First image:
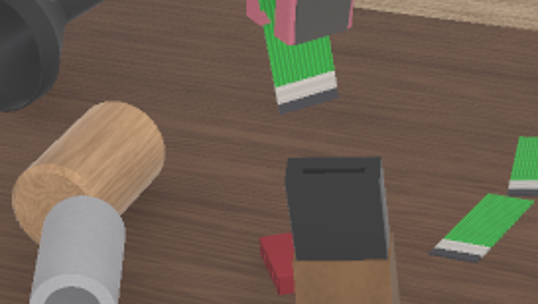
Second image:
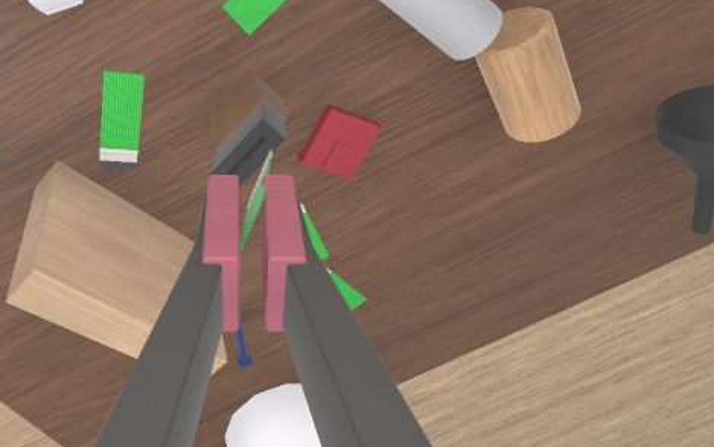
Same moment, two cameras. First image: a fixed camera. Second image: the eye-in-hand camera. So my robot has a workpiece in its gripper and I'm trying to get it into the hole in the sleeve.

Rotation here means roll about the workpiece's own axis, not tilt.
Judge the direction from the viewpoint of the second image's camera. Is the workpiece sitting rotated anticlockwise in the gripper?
No
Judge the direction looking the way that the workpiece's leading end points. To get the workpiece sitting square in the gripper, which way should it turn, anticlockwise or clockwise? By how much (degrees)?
Anticlockwise, 21°
